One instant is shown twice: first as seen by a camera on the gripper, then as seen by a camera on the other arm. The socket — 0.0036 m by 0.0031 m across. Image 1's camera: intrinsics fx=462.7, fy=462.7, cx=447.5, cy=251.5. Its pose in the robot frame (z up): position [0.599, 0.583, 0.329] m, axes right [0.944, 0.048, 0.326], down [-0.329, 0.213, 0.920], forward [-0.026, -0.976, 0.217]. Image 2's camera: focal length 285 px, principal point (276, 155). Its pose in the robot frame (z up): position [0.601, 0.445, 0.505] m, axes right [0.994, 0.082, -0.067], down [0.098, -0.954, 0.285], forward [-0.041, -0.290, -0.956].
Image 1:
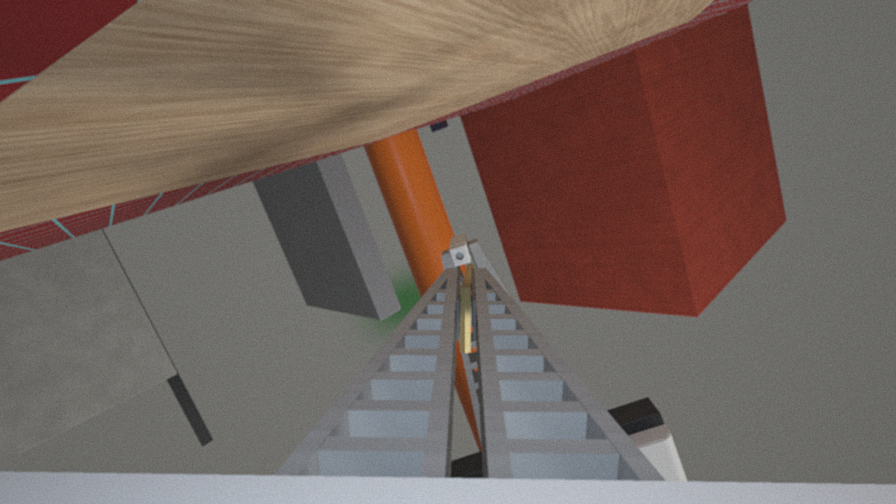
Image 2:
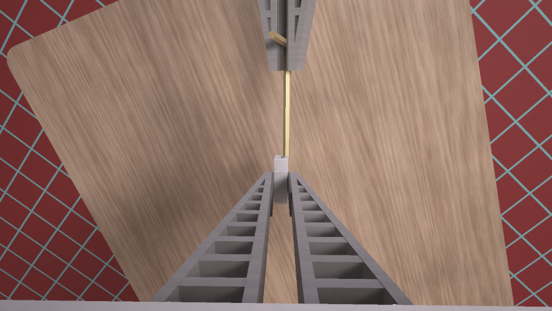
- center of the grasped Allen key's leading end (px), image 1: (470, 267)
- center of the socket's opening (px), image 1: (459, 256)
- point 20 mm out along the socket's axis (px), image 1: (459, 270)
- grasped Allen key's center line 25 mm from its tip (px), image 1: (468, 277)
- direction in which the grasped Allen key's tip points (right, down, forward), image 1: [0.08, -0.11, 0.99]
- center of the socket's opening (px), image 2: (281, 157)
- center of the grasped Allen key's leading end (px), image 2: (286, 156)
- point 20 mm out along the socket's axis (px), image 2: (280, 116)
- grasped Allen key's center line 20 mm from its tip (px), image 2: (286, 112)
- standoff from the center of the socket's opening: 2.0 mm
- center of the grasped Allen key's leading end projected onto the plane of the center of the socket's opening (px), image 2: (286, 160)
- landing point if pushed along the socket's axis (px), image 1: (470, 266)
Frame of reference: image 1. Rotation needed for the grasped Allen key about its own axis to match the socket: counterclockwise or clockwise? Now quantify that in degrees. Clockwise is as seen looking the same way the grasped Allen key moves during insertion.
Hard to tell from this view: probably between 6.0 deg counterclockwise and 34.0 deg counterclockwise. I'd look again from closer, or from another side.
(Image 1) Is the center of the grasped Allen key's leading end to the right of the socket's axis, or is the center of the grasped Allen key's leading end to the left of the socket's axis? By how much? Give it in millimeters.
4.4 mm right
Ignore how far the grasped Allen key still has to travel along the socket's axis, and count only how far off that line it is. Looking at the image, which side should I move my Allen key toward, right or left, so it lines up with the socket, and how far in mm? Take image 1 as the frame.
Left, 4.4 mm
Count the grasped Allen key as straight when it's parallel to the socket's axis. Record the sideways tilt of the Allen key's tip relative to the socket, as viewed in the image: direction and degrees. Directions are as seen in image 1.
Right, 2.5°
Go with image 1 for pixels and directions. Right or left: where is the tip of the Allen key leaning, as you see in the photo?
right
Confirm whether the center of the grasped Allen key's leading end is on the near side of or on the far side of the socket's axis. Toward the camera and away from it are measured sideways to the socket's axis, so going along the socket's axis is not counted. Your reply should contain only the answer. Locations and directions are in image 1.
far side
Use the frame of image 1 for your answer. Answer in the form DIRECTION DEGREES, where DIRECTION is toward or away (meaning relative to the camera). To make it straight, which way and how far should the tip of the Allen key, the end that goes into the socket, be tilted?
toward 7.6
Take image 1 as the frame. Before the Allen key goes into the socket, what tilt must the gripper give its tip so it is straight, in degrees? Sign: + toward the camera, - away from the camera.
+7.6°
